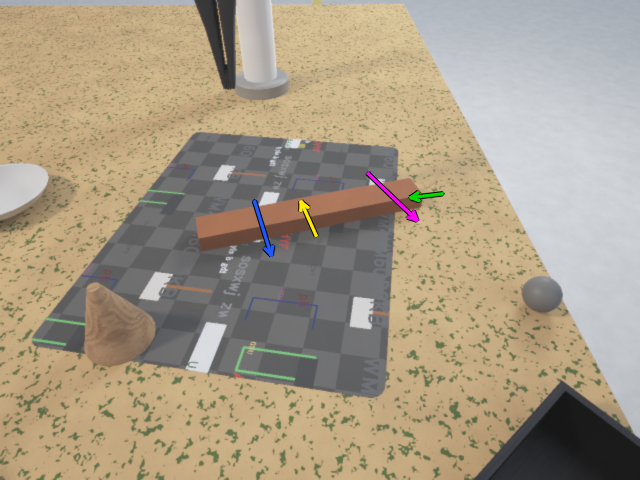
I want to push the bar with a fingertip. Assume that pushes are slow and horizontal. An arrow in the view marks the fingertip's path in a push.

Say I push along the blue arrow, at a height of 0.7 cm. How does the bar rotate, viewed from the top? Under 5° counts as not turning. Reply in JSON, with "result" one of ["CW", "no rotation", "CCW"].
{"result": "CCW"}
